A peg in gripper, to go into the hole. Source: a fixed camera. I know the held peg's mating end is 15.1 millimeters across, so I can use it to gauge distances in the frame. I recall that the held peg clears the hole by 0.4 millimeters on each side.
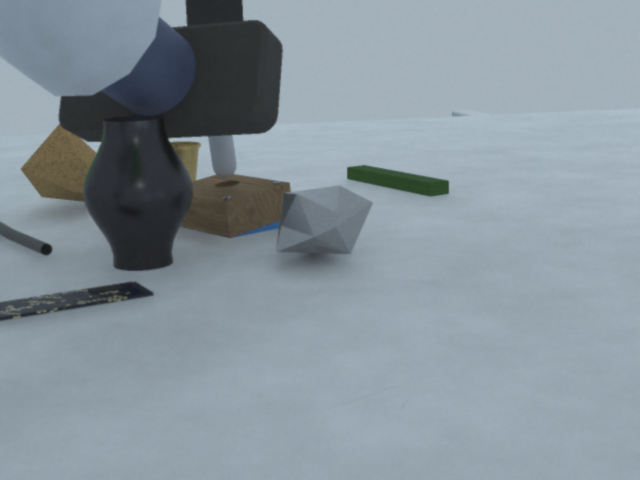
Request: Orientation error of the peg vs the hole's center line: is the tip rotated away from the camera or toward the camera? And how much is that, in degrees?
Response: 0°
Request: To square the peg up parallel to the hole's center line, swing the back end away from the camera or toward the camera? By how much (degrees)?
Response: 0°
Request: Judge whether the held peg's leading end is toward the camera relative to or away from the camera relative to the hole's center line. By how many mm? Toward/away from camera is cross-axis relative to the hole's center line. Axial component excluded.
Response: Hard to tell from this view: probably between 8.0 mm toward and 4.0 mm away. I'd look again from closer, or from another side.
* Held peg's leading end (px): (226, 177)
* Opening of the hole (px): (227, 183)
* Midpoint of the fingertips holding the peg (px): (218, 121)
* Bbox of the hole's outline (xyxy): [214, 180, 239, 187]
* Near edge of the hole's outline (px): (227, 186)
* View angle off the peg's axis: 78°
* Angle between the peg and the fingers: 60°
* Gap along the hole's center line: 4.2 mm
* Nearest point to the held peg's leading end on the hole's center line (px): (226, 177)
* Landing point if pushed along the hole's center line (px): (227, 183)
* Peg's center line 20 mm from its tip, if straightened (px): (221, 145)
